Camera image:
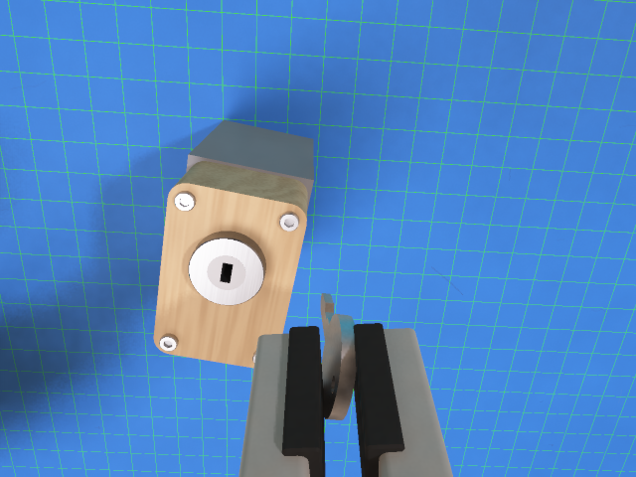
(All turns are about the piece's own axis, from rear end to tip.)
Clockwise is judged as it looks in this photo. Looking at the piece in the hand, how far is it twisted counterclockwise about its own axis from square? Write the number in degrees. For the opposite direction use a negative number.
-13.3

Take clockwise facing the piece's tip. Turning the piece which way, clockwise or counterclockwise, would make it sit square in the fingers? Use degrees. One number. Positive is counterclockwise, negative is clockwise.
-13.3

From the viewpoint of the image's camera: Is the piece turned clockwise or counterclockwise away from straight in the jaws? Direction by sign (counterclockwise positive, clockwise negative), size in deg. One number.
-13.3

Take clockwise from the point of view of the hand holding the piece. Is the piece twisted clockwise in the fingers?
yes
